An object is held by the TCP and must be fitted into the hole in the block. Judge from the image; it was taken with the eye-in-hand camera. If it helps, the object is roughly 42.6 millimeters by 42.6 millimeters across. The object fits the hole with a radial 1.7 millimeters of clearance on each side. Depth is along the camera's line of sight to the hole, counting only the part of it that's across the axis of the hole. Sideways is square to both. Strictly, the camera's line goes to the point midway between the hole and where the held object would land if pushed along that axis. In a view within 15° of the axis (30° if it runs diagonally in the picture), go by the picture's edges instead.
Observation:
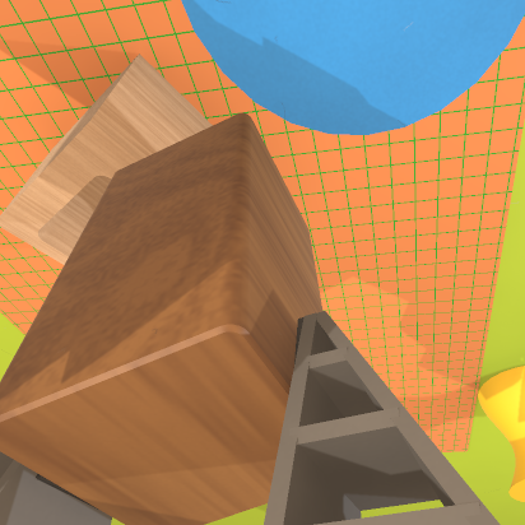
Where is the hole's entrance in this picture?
(122, 244)

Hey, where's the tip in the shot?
(218, 206)

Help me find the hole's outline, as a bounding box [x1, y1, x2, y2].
[33, 170, 208, 300]

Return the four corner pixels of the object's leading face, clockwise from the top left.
(113, 174), (246, 112), (308, 233), (196, 280)

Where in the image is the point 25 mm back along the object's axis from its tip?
(212, 251)

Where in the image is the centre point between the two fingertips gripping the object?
(207, 370)

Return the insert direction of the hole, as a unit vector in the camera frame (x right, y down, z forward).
[0.01, -0.76, 0.65]

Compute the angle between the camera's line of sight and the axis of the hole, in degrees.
48°

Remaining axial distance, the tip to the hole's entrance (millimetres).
19.5 mm

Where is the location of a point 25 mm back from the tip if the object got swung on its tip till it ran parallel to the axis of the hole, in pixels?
(201, 264)

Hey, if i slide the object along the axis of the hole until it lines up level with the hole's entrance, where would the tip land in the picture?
(229, 169)

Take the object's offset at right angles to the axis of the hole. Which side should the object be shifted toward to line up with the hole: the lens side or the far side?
the far side

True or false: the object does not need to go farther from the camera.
False

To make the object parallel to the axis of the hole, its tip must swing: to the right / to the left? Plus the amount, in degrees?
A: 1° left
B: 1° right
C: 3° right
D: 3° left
C

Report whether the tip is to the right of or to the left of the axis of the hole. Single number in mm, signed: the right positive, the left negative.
+23.3

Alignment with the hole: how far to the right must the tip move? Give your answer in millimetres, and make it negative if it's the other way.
-23.3

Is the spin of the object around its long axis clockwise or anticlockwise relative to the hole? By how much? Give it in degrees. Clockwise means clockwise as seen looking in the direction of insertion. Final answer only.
Clockwise, 17°

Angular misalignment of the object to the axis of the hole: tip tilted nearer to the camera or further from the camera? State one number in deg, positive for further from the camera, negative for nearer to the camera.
+12

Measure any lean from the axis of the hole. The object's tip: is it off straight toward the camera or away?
Away, by 12°.
